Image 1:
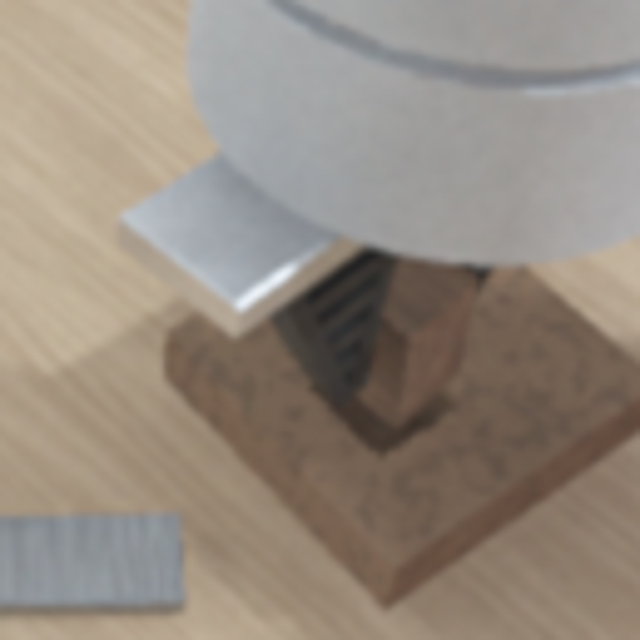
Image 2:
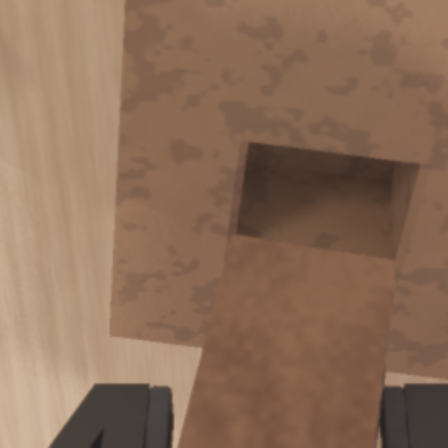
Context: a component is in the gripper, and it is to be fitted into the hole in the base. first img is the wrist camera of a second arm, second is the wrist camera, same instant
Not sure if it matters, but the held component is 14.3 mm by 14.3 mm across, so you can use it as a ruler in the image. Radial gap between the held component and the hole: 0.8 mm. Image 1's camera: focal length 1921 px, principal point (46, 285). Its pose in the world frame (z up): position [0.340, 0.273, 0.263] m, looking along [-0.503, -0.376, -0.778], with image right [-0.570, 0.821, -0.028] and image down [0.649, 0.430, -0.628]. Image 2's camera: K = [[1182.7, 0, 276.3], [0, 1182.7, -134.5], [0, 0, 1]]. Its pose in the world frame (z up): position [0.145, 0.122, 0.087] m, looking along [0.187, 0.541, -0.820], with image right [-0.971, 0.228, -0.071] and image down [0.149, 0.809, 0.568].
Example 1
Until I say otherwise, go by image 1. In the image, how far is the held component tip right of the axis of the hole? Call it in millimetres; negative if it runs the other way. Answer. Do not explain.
+0.4
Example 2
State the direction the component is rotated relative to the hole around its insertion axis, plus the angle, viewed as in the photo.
counterclockwise, 6°
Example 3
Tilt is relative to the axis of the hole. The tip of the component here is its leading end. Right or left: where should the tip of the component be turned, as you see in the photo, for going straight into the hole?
left
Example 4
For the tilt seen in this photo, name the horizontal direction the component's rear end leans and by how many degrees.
Left, 2°
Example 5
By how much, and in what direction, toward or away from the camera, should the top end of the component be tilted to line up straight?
7° away from the camera
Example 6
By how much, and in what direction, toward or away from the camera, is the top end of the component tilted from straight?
7° toward the camera
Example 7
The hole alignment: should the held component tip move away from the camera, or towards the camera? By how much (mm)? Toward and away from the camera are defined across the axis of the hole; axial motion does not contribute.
Away, 1.0 mm
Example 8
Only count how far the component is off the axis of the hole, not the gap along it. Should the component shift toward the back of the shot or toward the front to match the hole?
Toward the back
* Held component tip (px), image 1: (393, 372)
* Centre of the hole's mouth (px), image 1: (386, 397)
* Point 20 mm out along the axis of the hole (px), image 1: (400, 320)
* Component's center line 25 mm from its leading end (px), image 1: (405, 286)
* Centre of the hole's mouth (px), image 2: (323, 214)
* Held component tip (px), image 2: (312, 294)
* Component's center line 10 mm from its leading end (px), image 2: (293, 400)
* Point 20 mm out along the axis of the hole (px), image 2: (313, 415)
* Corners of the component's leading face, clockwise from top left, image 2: (232, 233), (397, 259), (388, 351), (236, 325)
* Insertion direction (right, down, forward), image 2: [0.07, -0.57, 0.82]
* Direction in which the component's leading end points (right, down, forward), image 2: [0.19, -0.59, 0.78]
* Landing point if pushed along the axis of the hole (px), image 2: (316, 220)
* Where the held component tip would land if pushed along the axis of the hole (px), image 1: (387, 402)
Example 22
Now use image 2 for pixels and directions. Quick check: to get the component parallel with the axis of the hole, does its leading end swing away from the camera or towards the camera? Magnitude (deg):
Away, 3 degrees
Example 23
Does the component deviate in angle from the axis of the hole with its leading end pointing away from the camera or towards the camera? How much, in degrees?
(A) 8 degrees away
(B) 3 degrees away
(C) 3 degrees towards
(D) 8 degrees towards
C
